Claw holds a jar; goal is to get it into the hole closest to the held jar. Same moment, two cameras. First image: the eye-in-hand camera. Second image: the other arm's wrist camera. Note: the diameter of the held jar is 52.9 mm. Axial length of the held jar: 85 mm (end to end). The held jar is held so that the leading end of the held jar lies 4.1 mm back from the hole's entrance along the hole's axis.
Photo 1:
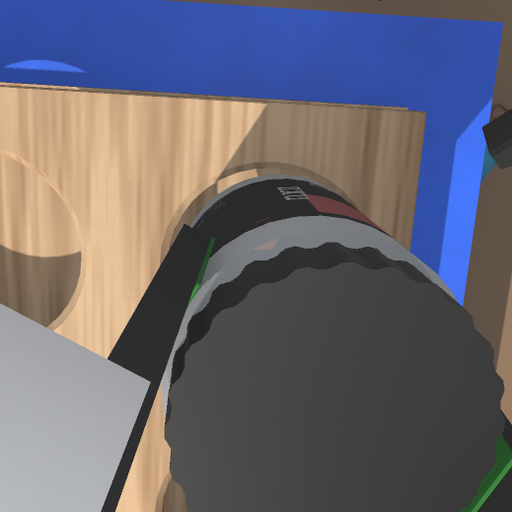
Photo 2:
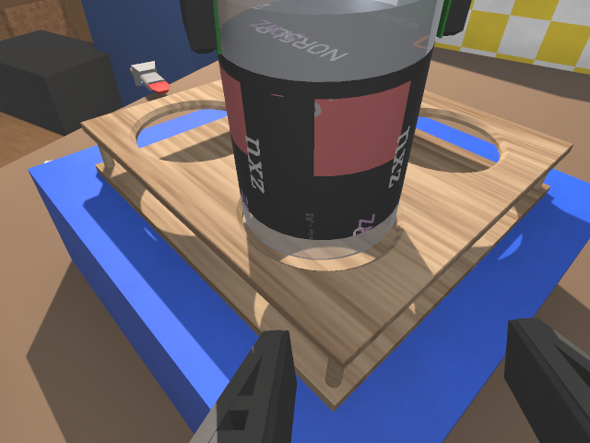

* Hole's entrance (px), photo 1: (267, 269)
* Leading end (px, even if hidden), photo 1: (276, 270)
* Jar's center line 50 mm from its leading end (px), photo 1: (303, 338)
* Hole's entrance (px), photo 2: (320, 208)
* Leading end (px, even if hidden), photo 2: (318, 204)
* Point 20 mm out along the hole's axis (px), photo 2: (324, 161)
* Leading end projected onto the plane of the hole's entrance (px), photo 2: (318, 213)
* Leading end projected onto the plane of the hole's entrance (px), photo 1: (276, 266)

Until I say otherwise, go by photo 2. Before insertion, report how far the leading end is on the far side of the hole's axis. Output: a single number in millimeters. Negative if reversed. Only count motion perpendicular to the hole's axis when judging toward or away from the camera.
-3

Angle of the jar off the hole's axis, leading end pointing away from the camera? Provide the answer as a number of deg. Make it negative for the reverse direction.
5

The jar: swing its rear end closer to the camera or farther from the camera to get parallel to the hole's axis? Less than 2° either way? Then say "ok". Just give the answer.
Farther

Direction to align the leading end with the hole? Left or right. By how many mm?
Right, 1 mm
